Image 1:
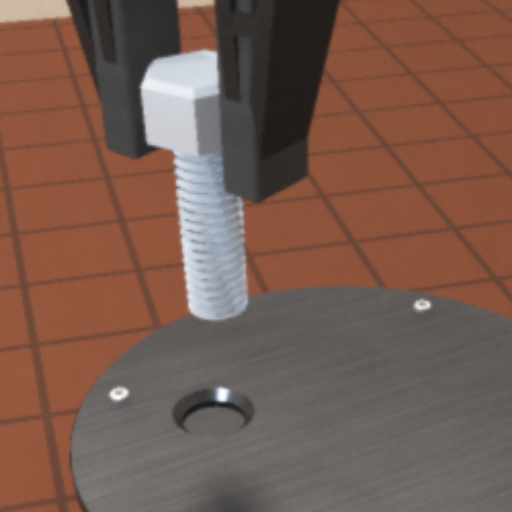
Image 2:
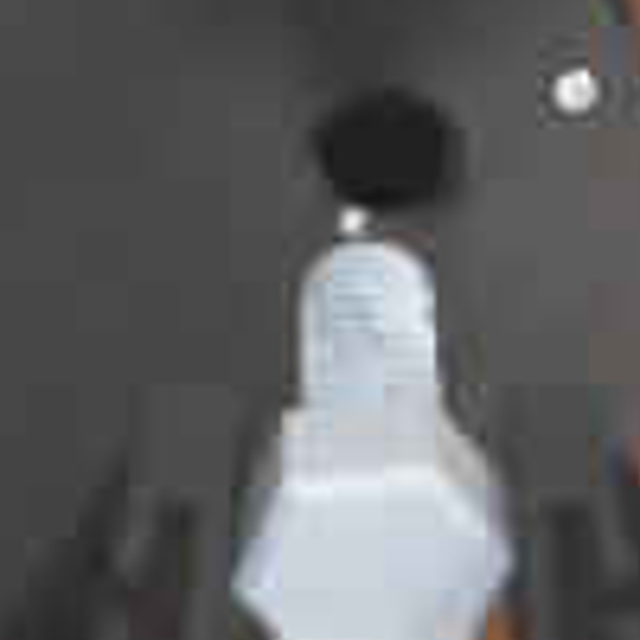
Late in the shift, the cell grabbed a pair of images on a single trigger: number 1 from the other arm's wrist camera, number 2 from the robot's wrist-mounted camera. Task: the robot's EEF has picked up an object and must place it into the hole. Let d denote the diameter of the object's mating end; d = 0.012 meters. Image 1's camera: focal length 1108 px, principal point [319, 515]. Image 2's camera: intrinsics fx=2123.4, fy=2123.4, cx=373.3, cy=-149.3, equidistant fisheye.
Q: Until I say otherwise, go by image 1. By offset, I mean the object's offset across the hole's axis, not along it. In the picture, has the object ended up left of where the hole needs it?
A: No

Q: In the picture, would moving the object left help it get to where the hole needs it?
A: Yes
